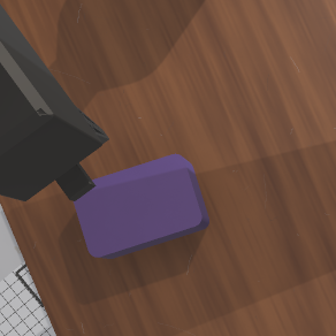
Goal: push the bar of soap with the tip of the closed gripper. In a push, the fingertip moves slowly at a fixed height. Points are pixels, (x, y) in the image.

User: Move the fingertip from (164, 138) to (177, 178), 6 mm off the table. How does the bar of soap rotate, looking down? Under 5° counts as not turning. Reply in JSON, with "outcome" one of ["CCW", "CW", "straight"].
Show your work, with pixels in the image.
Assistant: In the image, it goes mostly down.
The center of mass is at (142, 207).
The push's line passes right of the center of mass.
Pushing down, right of the center of mass, turns it clockwise.
Answer: {"outcome": "CW"}
